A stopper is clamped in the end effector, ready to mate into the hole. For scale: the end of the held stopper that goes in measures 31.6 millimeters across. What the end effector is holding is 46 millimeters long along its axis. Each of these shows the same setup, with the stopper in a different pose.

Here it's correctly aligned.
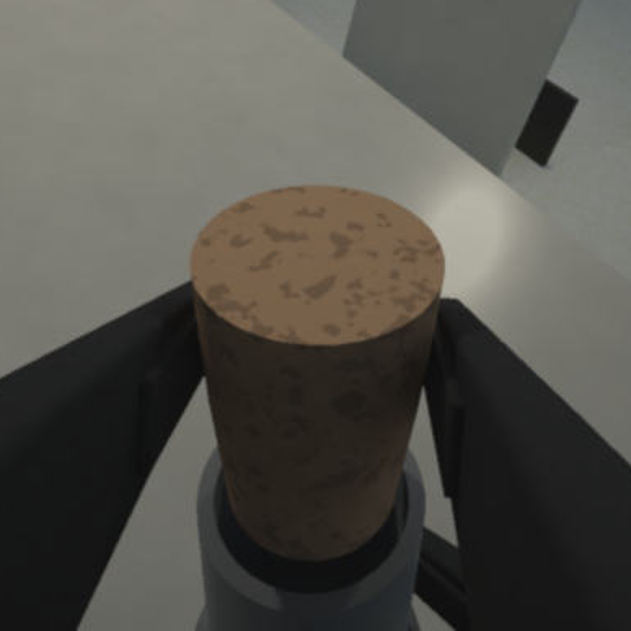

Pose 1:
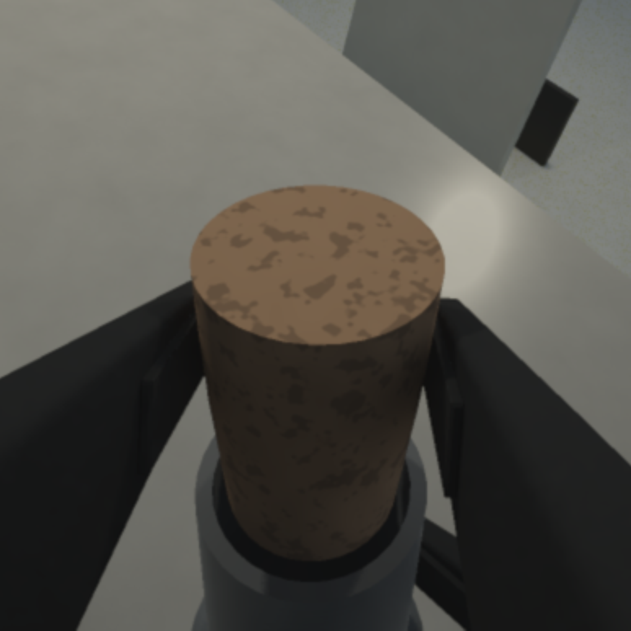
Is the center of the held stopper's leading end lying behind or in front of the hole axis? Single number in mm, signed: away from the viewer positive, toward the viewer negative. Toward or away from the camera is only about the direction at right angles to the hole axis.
0
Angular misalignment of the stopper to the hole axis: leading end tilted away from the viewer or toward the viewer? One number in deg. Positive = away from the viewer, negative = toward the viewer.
0
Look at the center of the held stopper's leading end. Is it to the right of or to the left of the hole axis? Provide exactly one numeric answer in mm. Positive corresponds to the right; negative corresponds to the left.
0
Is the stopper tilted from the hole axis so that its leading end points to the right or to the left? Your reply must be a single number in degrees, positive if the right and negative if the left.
0
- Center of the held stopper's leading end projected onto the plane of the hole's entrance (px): [312, 477]

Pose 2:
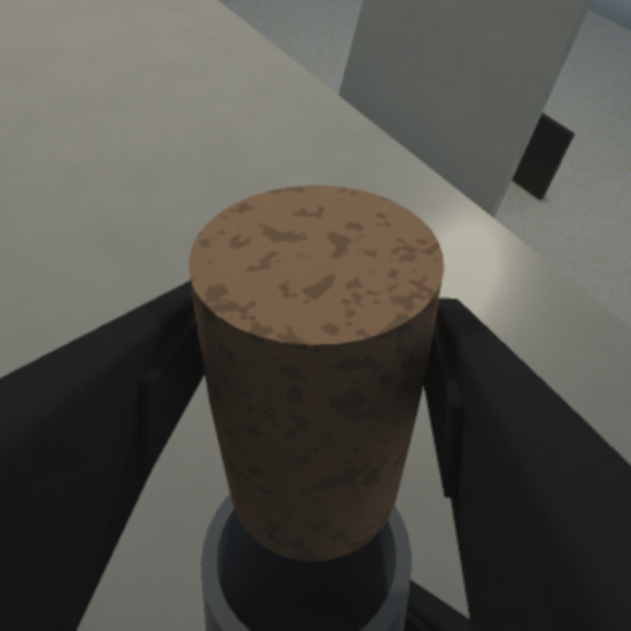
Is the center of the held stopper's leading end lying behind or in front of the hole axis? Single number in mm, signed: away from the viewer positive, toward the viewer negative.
-2
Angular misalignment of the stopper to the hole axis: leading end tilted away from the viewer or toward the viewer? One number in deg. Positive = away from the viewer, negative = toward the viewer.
3
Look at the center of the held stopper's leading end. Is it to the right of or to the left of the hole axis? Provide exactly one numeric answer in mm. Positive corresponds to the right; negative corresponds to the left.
1
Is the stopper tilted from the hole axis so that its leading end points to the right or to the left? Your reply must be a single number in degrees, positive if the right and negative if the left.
1
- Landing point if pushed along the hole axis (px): [311, 561]

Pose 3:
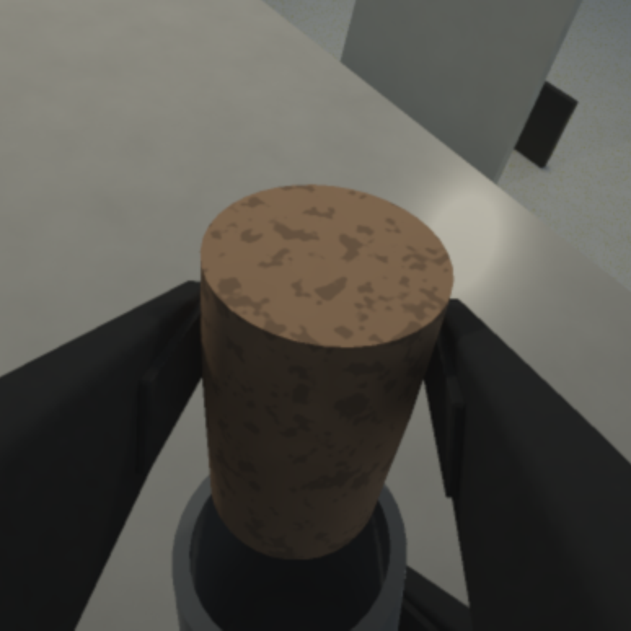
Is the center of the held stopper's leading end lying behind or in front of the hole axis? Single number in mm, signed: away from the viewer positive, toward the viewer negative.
5
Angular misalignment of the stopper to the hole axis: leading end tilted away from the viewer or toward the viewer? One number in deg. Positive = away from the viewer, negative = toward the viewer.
0
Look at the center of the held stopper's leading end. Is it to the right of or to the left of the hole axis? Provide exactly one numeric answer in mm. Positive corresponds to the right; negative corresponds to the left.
1
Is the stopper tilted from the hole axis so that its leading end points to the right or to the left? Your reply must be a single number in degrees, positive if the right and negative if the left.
-5
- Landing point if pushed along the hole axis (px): [295, 506]

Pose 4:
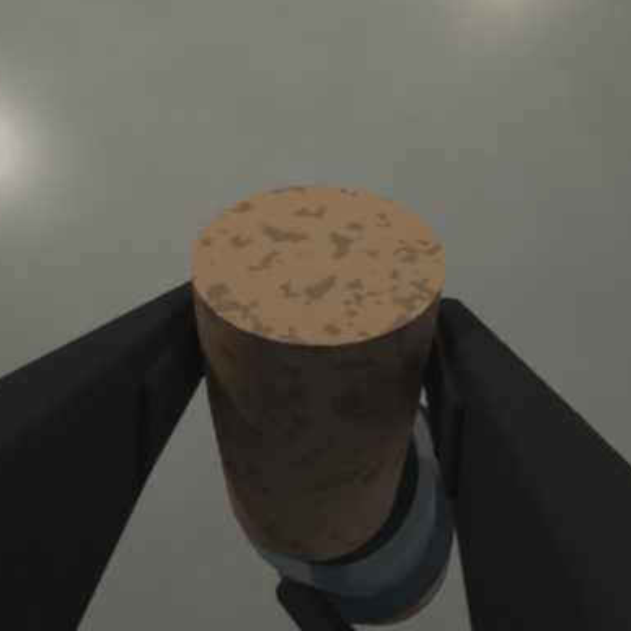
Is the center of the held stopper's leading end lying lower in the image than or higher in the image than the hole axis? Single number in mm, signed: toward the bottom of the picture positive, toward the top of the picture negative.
4
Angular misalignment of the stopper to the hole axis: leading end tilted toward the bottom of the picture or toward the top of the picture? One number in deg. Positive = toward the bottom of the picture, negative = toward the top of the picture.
26
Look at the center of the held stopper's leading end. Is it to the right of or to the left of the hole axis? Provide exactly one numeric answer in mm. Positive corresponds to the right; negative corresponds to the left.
-1
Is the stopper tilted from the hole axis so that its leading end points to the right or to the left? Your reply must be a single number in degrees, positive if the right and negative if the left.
-8
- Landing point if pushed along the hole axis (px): [323, 488]
